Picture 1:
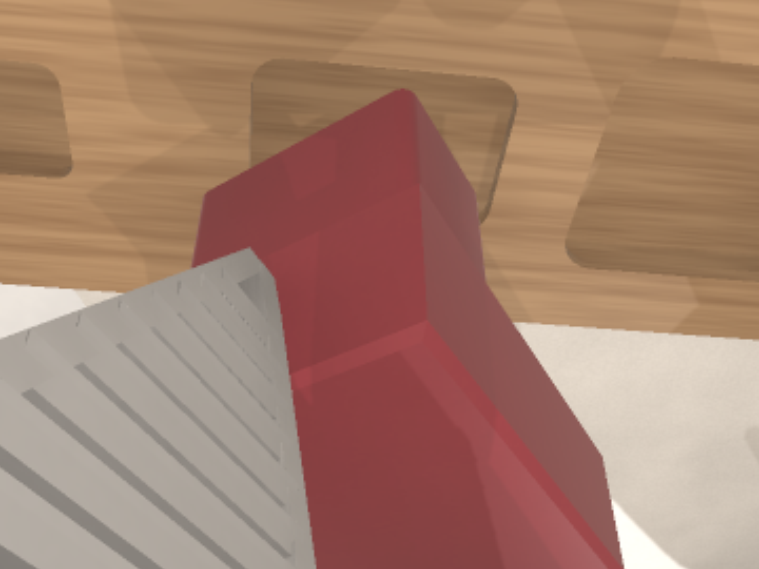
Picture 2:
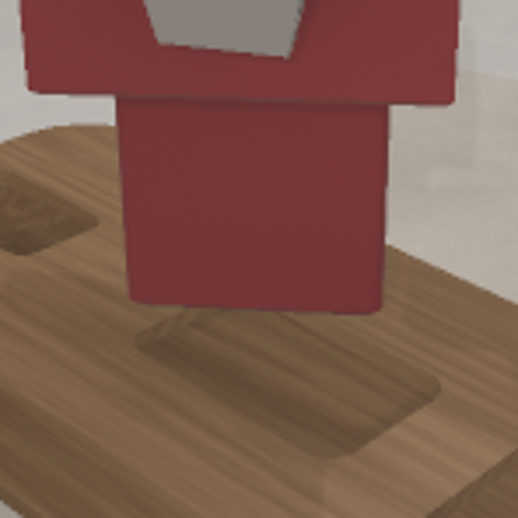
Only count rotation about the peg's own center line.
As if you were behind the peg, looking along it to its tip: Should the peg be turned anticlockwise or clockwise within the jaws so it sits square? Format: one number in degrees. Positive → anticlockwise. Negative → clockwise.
-3

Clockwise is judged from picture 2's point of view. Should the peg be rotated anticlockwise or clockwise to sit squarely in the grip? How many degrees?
3 degrees clockwise

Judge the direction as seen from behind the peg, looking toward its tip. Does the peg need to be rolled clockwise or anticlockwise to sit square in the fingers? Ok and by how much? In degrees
3 degrees clockwise

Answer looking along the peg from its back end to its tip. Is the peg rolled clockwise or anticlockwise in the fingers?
Anticlockwise

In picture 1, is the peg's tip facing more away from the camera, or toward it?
Away

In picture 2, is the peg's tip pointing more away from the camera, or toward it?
Away
